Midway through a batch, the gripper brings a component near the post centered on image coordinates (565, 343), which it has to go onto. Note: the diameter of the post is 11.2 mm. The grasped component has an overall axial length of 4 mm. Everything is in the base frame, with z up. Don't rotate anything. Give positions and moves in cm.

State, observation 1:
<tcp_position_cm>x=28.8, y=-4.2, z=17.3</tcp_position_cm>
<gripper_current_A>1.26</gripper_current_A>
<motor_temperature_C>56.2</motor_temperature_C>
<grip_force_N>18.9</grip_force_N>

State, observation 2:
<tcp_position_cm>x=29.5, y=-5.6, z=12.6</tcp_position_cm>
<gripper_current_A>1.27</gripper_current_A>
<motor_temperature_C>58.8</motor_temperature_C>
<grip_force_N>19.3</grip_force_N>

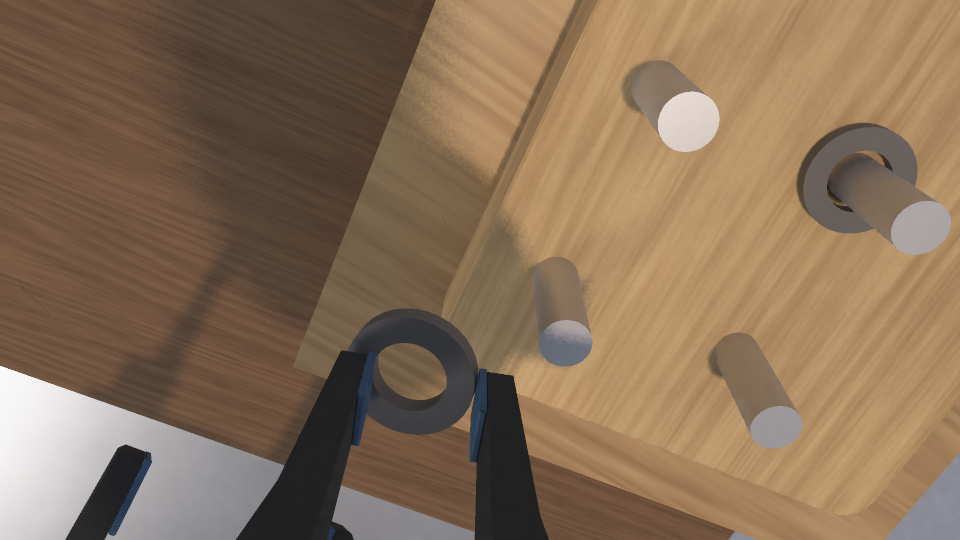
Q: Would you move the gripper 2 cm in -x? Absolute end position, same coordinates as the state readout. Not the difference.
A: x=27.5, y=-5.6, z=12.6

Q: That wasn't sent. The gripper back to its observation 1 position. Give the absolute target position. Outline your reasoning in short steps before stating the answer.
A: Now at x=29.5, y=-5.6, z=12.6
Move by x=-0.7, y=1.4, z=4.7
x: 29.5 - 0.7 = 28.8
y: -5.6 + 1.4 = -4.2
z: 12.6 + 4.7 = 17.3
Answer: x=28.8, y=-4.2, z=17.3

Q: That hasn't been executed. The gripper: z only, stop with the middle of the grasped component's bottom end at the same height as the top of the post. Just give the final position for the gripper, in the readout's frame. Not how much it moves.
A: x=29.5, y=-5.6, z=11.2
